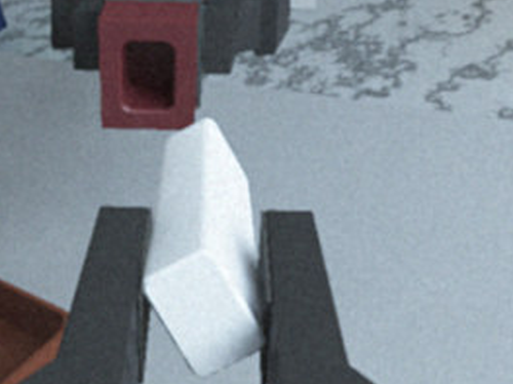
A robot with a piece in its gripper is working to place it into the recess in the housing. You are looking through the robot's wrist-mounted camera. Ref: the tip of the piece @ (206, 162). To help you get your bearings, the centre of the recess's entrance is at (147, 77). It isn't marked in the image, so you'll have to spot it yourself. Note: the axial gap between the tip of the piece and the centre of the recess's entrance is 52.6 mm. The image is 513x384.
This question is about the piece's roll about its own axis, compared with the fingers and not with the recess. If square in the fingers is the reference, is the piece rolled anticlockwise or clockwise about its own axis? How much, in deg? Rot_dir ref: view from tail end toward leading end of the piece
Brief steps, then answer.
Across its leading end, its midline runs from (184, 174) to (228, 151)
Square in the fingers, that would run from (181, 162) to (231, 163)
So it's rolled about 30° anticlockwise
Answer: 30 deg anticlockwise
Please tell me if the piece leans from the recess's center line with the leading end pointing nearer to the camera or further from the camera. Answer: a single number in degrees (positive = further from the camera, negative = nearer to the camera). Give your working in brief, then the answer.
Leading end at (206, 162)
50 mm back along its center line: (204, 258)
If it were straight, that would be at (202, 300)
The difference has a component of 39.8 px nearer to the camera
At about 4.72 px/mm, that's 39.8 / 4.72 = 8.4 mm
Its tail end leans asin(8.4 / 50) = 10° that way, so its leading end points further from the camera
Answer: 10
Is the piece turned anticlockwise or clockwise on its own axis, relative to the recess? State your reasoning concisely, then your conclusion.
Across its leading end, its midline runs from (184, 174) to (228, 151)
Matched to the recess, that would run from (181, 162) to (231, 163)
So it's rolled about 30° anticlockwise
Answer: Anticlockwise
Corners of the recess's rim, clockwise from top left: (120, 41), (174, 43), (173, 111), (121, 110)
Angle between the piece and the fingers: 15 deg
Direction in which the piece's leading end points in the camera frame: [-0.01, -0.21, 0.98]
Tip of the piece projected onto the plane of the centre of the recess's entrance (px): (208, 72)
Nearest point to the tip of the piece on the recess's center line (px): (130, 168)
